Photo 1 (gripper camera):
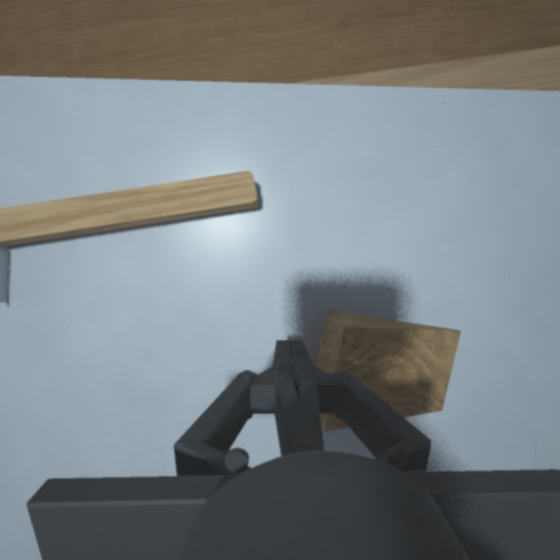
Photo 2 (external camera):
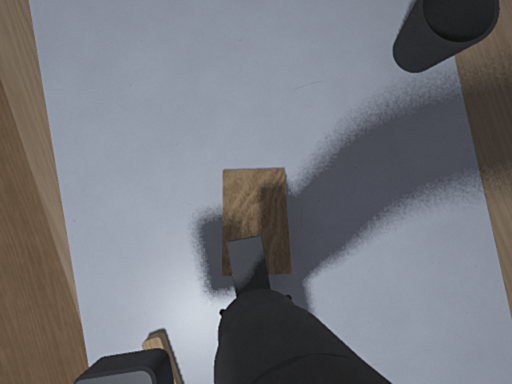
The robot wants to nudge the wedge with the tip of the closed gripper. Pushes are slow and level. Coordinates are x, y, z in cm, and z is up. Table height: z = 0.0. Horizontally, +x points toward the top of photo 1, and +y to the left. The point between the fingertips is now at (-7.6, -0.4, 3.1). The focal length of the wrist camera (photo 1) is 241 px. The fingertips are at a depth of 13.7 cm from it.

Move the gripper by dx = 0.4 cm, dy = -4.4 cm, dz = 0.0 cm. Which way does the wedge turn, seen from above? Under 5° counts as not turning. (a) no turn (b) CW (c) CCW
b

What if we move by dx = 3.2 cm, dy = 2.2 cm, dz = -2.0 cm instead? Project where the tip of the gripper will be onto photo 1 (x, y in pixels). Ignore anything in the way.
(252, 290)
